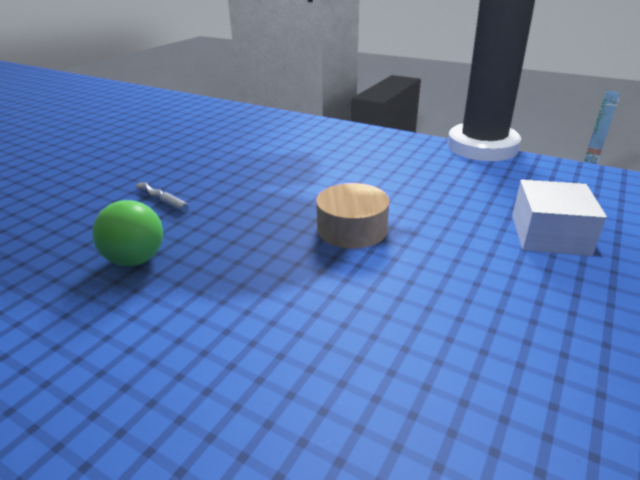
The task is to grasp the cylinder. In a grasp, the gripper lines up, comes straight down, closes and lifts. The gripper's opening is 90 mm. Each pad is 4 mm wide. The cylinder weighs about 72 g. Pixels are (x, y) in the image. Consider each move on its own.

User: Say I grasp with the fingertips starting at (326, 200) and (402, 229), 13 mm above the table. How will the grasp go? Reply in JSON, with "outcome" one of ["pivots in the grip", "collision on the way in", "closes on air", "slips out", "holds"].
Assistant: {"outcome": "holds"}

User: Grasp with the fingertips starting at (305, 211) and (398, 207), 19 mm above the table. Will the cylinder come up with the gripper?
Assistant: Yes

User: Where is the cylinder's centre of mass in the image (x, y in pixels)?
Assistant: (352, 214)

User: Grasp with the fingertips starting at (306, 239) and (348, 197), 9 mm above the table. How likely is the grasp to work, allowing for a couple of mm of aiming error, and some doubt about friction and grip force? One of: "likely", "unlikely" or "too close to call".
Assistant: too close to call

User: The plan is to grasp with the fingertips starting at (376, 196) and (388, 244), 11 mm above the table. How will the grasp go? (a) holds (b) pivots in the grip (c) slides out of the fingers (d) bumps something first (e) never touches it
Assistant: c

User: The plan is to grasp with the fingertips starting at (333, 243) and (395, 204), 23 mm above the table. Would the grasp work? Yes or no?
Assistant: No
